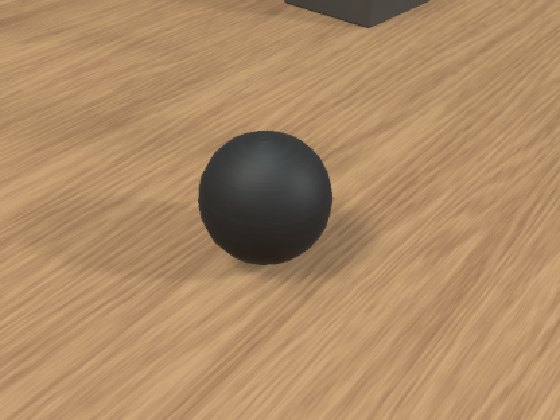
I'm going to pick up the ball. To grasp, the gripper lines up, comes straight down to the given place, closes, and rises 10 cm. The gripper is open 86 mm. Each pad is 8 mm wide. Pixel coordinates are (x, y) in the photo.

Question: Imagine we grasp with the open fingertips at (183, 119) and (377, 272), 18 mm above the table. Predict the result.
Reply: It's held firmly, and lifts cleanly.
